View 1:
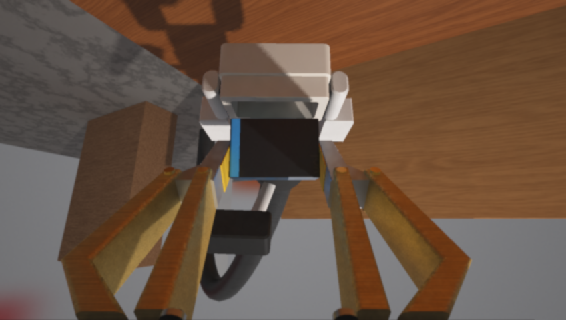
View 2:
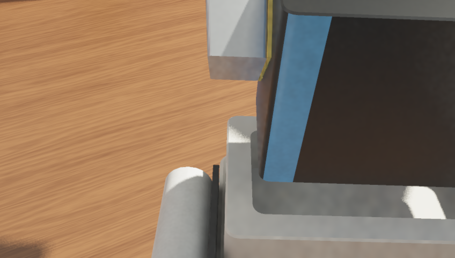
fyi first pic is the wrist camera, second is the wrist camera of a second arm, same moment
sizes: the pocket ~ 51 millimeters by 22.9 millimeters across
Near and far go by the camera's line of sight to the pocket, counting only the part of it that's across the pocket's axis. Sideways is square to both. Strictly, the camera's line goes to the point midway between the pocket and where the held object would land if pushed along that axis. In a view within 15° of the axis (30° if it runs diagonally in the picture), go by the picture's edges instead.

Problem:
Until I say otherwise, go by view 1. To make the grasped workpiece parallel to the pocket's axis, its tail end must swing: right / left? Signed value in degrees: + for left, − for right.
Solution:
1
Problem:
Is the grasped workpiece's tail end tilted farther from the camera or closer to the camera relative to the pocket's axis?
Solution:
Farther
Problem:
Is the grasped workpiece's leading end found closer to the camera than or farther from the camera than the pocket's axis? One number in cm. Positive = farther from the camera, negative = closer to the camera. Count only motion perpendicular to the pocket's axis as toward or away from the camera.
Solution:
-0.02
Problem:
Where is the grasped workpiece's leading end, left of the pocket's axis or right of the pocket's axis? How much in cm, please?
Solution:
0.01 cm right
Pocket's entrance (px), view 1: (275, 110)
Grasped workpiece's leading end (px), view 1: (275, 123)
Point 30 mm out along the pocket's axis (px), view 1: (274, 157)
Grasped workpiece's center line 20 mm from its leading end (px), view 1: (275, 156)
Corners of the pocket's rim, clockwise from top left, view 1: (229, 101), (319, 101), (314, 118), (237, 117)
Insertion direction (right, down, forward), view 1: [0.01, -0.97, 0.24]
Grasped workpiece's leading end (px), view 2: (389, 138)
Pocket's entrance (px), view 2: (377, 171)
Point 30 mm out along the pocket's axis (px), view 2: (425, 40)
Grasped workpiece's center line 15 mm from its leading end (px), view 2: (417, 77)
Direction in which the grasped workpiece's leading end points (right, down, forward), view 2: [-0.03, 0.67, 0.74]
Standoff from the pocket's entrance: 0.89 cm
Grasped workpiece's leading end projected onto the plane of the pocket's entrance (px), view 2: (377, 170)
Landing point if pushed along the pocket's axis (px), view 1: (275, 110)
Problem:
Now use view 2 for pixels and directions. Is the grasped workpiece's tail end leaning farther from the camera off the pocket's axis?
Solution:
No
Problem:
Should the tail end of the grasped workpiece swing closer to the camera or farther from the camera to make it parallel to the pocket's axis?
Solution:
Farther
